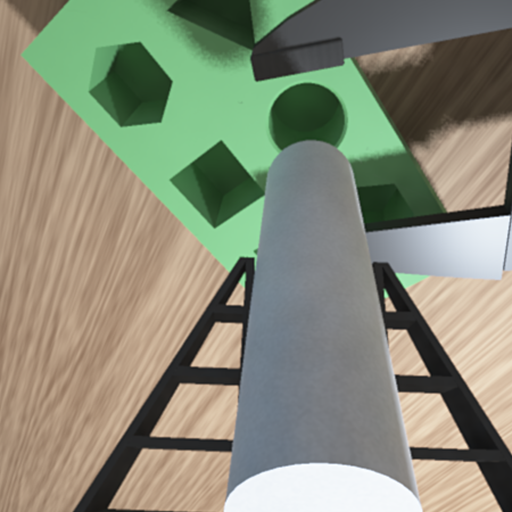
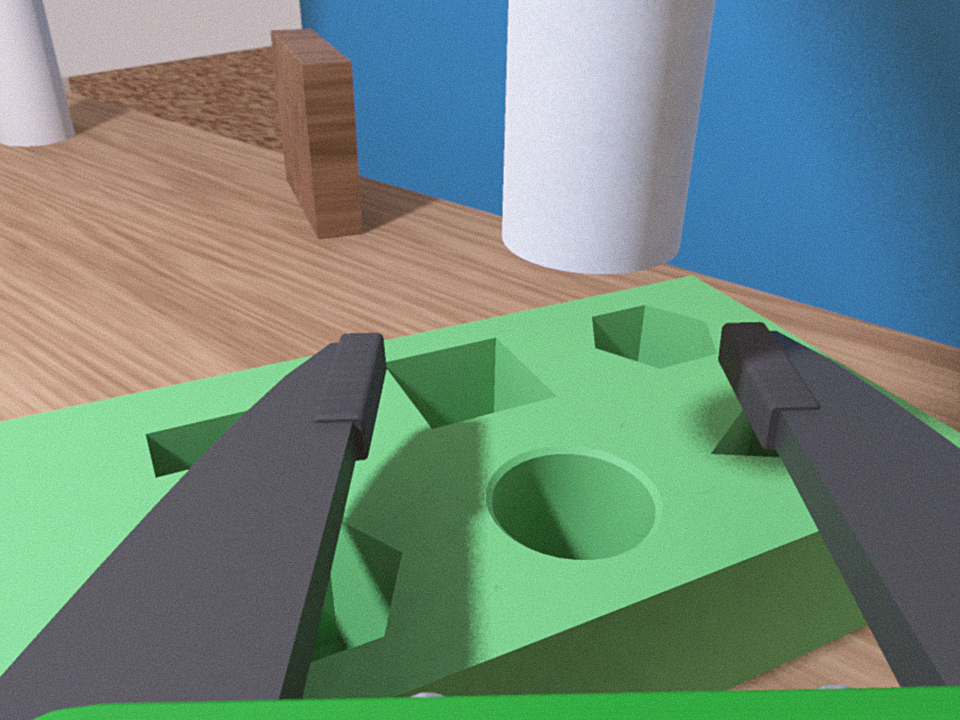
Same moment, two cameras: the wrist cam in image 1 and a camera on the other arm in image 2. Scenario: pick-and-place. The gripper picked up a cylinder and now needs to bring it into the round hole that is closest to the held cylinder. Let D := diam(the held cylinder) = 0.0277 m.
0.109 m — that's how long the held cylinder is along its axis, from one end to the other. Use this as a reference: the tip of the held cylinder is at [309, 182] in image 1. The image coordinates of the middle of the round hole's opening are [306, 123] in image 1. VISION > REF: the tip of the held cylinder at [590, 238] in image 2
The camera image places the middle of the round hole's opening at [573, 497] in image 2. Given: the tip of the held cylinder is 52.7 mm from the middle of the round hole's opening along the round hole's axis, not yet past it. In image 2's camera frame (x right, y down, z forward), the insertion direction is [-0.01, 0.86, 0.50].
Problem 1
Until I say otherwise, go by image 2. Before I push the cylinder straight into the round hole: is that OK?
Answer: Yes. It's lined up and straight, so slide it straight in.
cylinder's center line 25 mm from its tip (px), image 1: [311, 221]
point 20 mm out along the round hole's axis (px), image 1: [306, 141]
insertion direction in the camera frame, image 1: [0.06, -0.61, 0.79]
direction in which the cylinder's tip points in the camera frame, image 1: [0.06, -0.61, 0.79]
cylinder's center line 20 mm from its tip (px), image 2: [601, 108]
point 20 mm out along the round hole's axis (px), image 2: [581, 410]
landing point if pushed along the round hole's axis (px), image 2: [567, 499]
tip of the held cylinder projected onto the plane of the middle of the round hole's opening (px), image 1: [307, 126]
